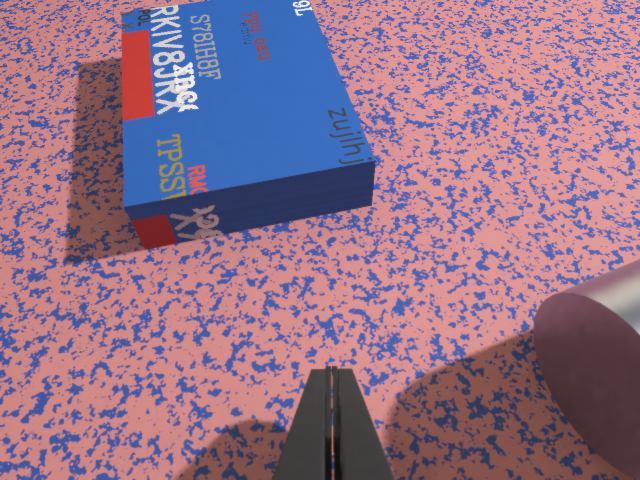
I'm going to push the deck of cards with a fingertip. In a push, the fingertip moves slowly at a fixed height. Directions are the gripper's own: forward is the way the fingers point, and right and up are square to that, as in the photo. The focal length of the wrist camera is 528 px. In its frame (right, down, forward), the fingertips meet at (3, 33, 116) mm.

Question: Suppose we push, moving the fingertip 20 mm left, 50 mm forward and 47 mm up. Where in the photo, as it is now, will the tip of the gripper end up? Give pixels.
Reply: (260, 168)

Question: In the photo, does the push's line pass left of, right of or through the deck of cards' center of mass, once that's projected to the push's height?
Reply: Through it

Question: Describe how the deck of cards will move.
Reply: It slides along with almost no turn.

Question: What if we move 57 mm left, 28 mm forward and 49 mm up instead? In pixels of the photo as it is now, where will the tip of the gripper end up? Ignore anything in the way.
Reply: (110, 166)
